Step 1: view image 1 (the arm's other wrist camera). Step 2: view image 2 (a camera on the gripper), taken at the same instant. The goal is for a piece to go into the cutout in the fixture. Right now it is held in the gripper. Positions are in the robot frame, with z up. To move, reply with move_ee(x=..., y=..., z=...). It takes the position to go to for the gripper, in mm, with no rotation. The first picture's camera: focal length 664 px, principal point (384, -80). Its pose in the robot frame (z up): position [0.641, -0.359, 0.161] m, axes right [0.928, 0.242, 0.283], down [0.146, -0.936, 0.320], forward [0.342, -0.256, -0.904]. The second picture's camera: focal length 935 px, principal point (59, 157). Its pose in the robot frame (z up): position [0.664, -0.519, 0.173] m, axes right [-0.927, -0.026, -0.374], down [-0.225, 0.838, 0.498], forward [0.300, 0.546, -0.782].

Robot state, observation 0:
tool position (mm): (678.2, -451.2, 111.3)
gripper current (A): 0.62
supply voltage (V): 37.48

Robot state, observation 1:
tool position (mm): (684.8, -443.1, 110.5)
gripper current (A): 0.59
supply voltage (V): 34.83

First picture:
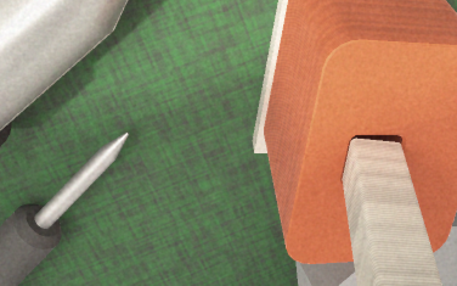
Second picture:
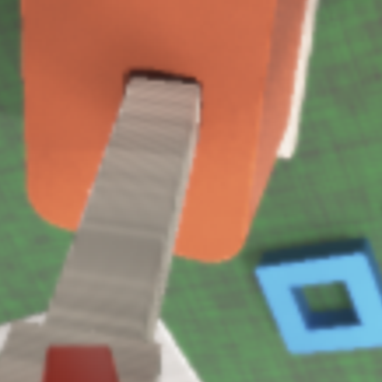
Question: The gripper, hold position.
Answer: move_ee(x=684.8, y=-443.1, z=110.5)
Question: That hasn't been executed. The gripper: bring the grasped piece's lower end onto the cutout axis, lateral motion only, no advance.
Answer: move_ee(x=685.5, y=-443.2, z=110.5)
